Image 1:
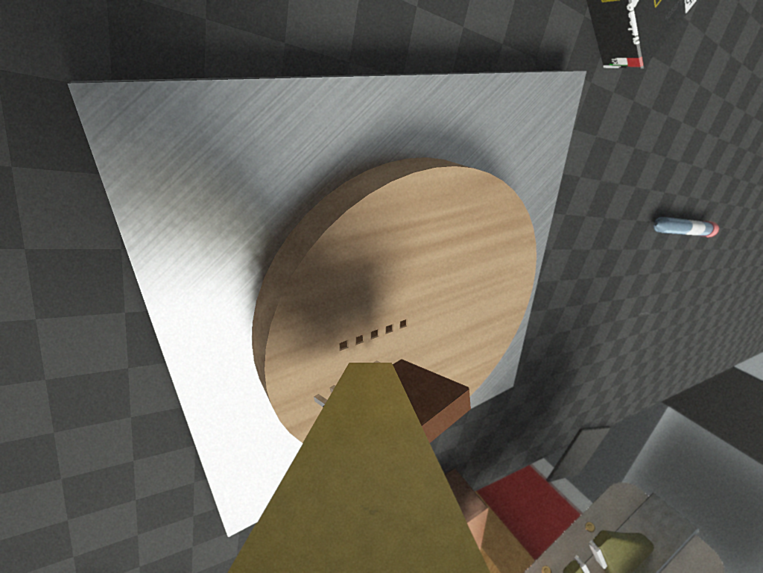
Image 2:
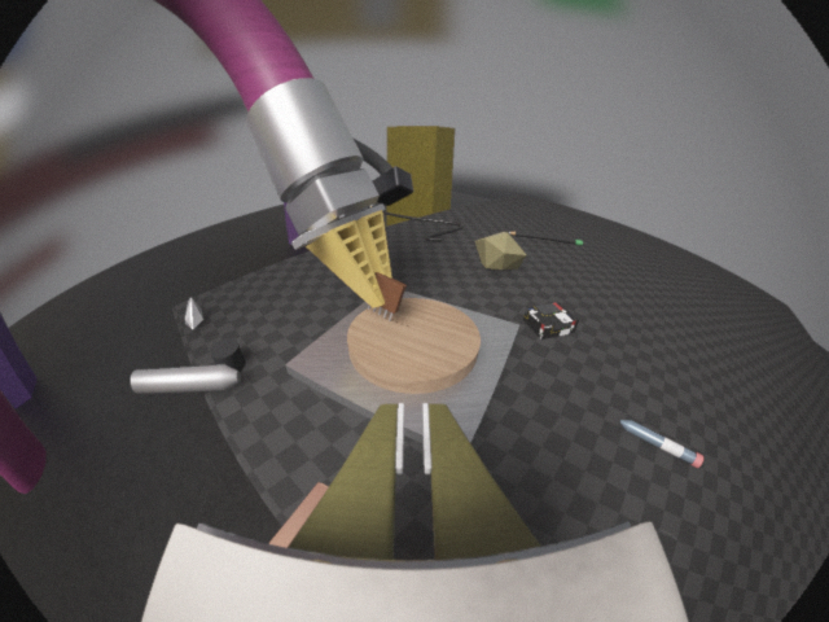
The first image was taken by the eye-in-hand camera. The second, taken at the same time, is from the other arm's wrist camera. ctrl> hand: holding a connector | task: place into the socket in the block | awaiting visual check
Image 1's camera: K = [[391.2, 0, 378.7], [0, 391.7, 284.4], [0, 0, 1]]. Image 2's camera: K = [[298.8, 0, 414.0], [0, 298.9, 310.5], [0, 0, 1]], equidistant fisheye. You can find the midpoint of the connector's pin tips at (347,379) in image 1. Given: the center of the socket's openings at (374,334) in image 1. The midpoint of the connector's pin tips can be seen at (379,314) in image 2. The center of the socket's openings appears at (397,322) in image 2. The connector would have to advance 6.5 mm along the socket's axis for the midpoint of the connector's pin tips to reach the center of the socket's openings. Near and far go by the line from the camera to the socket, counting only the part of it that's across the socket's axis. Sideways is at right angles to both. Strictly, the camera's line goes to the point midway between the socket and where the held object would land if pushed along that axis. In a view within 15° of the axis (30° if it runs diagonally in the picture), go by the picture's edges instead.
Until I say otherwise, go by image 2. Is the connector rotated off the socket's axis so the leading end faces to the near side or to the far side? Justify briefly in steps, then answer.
Leading end at (379,314)
30 mm back along its center line: (389,280)
If it were straight, that would be at (377,281)
The difference has a component of 1.8 px to the far side
At about 0.61 px/mm, that's 1.8 / 0.61 = 3.0 mm
Its rear end leans asin(3.0 / 30) = 6° that way, so its leading end points to the near side
Answer: near side

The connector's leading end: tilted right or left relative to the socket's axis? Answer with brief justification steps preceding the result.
Leading end at (379,314)
30 mm back along its center line: (389,280)
If it were straight, that would be at (377,281)
The difference has a component of 11.7 px right
At about 1.34 px/mm, that's 11.7 / 1.34 = 8.7 mm
Its rear end leans asin(8.7 / 30) = 17° that way, so its leading end points left
Answer: left

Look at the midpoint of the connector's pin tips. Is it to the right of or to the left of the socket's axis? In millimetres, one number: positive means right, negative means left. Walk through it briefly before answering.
Leading end at (379,314), socket at (397,322)
Gap along the axis ≈ 6.5 mm
Pushed straight in, it lands at (379,321)
Its miss has a component of 17.6 px left
Scale that way ≈ 1.24 px/mm
Offset = 17.6 / 1.24 = 14.2 mm
Answer: -14.2
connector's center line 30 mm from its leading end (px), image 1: (428,425)
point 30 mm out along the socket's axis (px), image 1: (438,400)
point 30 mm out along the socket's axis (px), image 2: (397,289)
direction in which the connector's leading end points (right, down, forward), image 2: [-0.31, 0.86, 0.41]
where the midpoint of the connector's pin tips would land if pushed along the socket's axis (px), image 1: (337,366)
